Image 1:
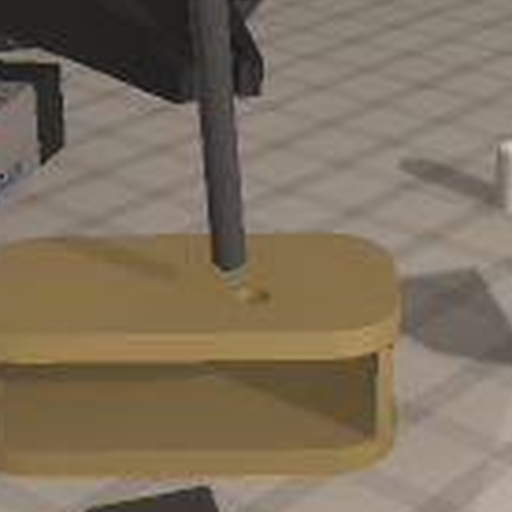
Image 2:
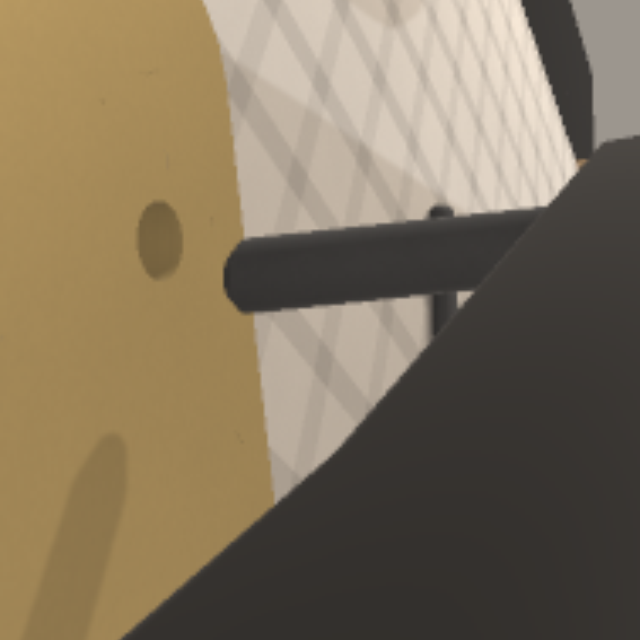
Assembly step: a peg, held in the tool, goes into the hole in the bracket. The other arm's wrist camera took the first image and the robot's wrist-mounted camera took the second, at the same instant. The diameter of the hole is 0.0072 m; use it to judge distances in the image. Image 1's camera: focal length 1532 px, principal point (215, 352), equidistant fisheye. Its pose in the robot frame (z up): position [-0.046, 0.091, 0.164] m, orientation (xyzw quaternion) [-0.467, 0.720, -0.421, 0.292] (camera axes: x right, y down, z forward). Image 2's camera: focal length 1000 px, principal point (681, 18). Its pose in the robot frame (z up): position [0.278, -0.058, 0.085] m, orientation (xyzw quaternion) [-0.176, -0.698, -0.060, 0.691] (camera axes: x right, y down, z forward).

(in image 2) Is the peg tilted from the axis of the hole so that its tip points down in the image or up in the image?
up

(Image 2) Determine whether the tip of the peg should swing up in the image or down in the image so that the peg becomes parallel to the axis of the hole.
down

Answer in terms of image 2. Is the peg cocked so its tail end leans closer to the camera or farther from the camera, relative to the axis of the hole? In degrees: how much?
farther, 1°
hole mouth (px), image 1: (251, 296)
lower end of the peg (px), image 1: (229, 265)
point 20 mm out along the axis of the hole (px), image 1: (250, 201)
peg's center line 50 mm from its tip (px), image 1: (209, 17)
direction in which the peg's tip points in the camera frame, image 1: [0.08, 0.87, 0.49]
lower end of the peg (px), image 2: (234, 277)
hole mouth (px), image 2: (160, 240)
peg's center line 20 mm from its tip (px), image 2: (454, 253)
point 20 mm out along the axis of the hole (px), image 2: (375, 206)
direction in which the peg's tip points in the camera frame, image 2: [-0.99, 0.11, 0.02]
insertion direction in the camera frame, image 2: [-0.99, 0.16, 0.04]
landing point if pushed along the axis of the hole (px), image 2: (163, 288)
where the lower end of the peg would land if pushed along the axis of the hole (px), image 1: (230, 295)

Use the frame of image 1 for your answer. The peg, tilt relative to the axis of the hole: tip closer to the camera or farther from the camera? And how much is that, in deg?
farther, 1°

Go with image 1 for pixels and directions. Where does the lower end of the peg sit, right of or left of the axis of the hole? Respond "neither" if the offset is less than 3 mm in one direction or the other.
left

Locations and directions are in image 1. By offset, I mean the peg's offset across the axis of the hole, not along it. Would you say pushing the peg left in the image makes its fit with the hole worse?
Yes
